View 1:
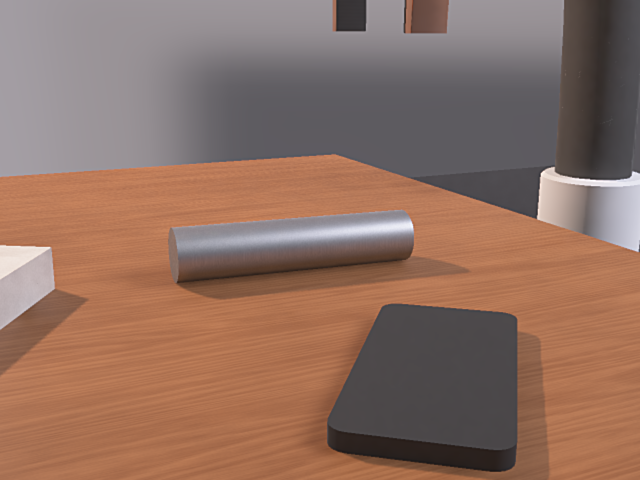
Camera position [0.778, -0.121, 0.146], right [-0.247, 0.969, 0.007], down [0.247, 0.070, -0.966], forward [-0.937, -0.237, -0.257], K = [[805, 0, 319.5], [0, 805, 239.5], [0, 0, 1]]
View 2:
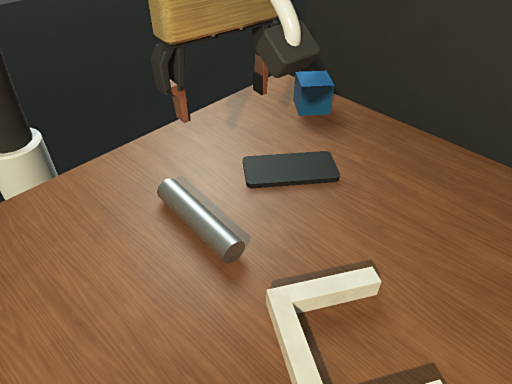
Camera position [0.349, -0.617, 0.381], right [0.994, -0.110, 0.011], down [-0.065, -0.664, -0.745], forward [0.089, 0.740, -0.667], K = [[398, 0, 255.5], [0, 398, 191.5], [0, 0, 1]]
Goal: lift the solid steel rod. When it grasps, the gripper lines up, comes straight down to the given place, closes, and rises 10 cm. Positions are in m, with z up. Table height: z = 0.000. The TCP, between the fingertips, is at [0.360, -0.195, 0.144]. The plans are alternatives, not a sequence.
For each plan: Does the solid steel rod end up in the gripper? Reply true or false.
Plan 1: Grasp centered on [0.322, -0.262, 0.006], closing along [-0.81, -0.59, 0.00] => true
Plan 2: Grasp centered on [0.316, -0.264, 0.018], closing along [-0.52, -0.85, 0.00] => false
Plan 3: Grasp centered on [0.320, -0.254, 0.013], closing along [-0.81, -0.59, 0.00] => true
